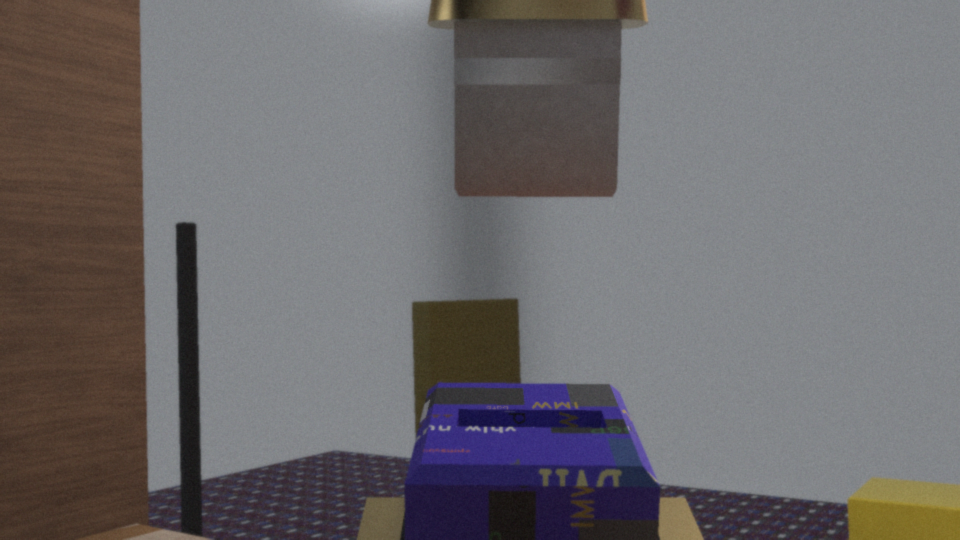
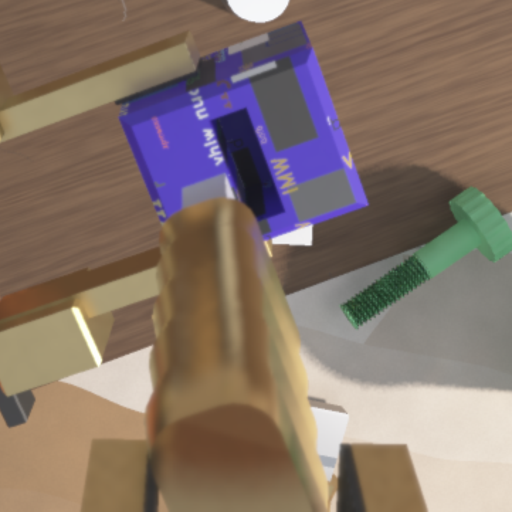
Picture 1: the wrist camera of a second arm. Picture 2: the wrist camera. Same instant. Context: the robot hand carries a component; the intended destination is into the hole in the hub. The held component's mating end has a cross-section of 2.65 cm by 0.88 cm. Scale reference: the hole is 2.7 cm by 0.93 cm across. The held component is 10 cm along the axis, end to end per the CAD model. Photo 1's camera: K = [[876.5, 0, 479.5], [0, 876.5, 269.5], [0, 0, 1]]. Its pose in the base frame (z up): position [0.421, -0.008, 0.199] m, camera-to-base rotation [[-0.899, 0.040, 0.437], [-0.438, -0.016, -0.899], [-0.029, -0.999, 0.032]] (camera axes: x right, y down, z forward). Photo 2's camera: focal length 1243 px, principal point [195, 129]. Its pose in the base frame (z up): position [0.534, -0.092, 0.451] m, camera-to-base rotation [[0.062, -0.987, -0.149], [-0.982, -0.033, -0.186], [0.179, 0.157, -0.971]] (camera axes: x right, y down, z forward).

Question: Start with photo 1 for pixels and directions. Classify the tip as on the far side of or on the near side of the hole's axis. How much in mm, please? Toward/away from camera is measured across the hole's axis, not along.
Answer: near side, 5.8 mm

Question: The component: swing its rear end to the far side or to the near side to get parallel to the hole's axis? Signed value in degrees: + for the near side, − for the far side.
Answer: 0
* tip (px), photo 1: [534, 194]
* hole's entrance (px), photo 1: [530, 418]
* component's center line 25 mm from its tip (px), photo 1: [536, 41]
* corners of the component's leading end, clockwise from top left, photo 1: [460, 192], [606, 192], [612, 197], [458, 196]
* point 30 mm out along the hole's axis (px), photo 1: [532, 257]
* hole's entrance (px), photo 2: [247, 166]
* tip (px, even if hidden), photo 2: [226, 238]
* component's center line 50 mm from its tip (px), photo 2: [234, 347]
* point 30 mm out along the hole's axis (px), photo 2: [252, 209]
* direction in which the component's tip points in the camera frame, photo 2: [0.00, -0.26, 0.96]
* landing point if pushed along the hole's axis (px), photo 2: [223, 174]
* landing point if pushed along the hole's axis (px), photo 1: [531, 429]
